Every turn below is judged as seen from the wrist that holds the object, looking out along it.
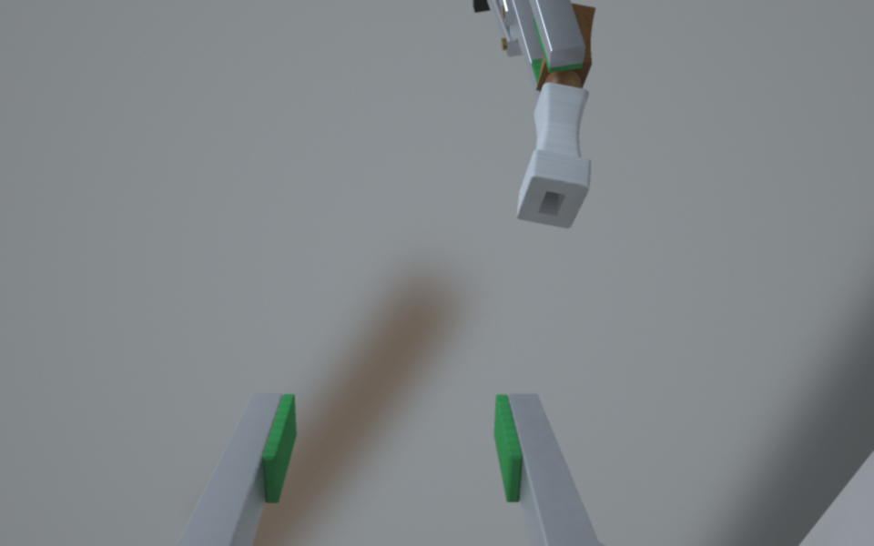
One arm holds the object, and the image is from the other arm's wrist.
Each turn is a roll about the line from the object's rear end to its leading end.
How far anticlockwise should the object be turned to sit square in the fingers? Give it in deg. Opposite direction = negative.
-10.2
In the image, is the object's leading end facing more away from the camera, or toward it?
toward
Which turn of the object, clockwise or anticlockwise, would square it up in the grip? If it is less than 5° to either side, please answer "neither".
clockwise
